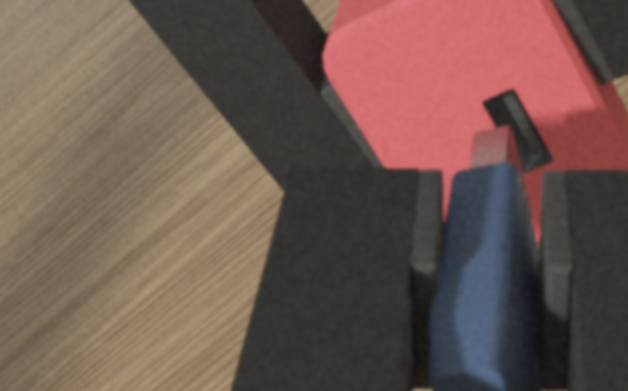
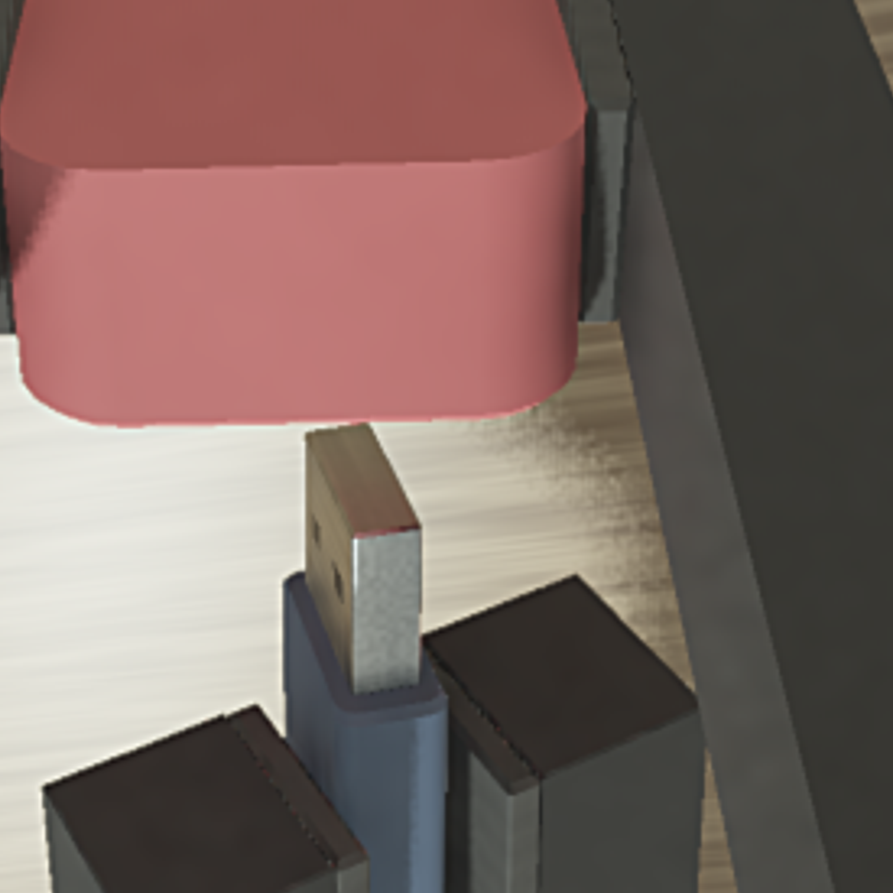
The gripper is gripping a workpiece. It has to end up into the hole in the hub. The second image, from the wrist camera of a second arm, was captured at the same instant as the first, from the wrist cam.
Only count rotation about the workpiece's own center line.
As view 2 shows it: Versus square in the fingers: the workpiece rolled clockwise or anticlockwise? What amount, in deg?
14° clockwise
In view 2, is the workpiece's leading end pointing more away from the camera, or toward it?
Toward
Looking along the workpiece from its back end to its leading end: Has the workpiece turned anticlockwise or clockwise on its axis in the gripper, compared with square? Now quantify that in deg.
14° anticlockwise
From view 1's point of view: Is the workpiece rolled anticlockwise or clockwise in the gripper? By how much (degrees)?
14° anticlockwise
